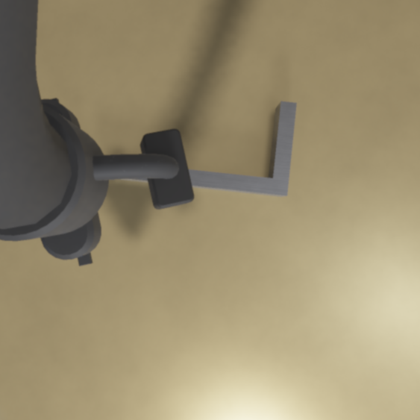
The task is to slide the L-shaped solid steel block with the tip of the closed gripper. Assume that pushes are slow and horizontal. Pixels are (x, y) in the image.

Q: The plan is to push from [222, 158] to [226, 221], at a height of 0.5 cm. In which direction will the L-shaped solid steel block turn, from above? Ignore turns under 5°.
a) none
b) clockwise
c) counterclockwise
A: a
